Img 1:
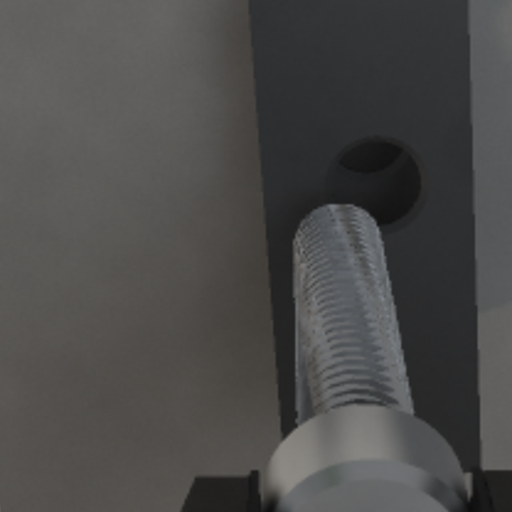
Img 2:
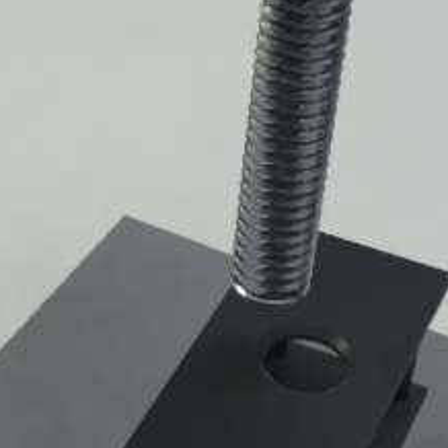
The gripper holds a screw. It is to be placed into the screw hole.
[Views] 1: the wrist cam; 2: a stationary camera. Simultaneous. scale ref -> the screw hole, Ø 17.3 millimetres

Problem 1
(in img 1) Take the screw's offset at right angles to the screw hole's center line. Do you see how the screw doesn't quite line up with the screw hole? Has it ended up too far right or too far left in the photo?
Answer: It's ended up too far left.
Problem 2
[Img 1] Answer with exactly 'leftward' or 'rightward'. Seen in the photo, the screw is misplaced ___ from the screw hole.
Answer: leftward
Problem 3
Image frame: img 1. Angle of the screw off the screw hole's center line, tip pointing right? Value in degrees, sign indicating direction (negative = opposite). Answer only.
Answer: 0
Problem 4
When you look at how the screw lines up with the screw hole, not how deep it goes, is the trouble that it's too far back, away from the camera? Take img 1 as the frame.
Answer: Yes
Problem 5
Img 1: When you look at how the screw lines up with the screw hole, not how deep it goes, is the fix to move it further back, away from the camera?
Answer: No
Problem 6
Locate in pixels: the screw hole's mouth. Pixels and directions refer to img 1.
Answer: (376, 186)
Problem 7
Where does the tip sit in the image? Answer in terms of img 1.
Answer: (337, 242)
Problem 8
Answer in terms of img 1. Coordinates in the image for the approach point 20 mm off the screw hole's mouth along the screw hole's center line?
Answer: (383, 220)
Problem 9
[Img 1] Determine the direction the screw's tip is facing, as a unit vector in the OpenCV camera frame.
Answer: [-0.02, -0.32, 0.95]
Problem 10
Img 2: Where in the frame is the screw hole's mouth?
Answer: (306, 357)
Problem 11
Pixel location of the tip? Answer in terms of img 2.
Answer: (269, 282)
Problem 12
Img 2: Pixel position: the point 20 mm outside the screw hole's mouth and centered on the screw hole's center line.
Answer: (317, 283)
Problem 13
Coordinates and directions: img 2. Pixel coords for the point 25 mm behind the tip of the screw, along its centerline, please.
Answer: (283, 181)
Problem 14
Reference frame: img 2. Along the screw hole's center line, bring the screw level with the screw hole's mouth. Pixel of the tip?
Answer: (260, 355)
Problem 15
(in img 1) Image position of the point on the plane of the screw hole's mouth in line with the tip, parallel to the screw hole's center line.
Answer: (333, 207)
